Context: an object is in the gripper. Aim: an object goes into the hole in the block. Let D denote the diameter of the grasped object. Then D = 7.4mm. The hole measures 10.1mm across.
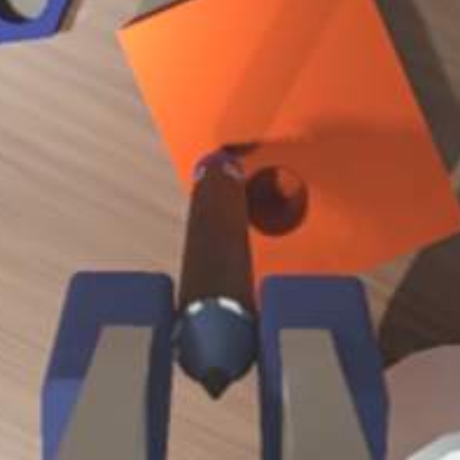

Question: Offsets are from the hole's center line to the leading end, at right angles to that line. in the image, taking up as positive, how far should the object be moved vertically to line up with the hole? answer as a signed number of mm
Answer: -5.0 mm
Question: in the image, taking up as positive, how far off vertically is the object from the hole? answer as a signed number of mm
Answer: +5.0 mm
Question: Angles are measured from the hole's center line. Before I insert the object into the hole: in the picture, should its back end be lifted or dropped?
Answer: Dropped
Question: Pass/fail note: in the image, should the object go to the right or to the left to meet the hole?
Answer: To the right
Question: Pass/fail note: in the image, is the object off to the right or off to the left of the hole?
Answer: Off to the left
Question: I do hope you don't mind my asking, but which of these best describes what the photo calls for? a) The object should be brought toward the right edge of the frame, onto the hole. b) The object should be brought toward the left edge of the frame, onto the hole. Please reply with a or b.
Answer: a
